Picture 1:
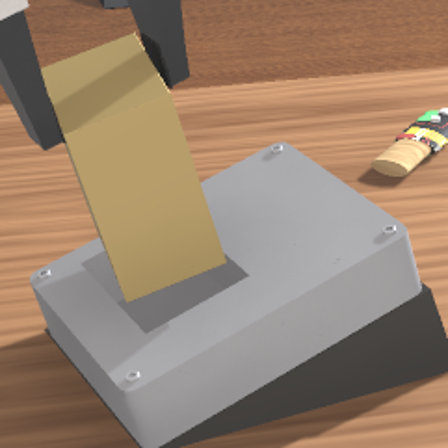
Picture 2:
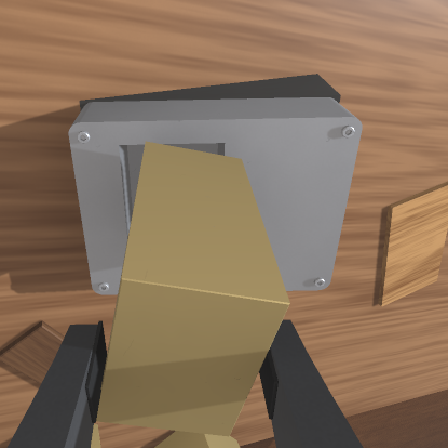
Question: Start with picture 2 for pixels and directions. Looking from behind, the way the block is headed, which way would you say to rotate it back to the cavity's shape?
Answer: Counterclockwise.
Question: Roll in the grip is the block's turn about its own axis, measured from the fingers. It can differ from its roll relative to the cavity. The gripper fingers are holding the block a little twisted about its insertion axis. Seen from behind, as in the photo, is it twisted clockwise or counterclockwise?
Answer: Clockwise
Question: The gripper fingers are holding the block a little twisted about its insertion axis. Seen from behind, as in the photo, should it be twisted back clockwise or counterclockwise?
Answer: Counterclockwise
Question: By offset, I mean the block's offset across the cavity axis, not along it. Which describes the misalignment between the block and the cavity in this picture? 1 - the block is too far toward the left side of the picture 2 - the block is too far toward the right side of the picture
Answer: 2
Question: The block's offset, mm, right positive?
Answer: 2.7 mm
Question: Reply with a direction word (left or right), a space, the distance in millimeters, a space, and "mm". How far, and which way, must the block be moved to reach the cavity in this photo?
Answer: left 2.7 mm
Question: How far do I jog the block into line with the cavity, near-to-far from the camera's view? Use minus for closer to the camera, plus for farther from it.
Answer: +3.7 mm
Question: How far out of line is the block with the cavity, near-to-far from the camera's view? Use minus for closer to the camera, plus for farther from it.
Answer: -3.7 mm
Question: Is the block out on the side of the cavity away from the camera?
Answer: No
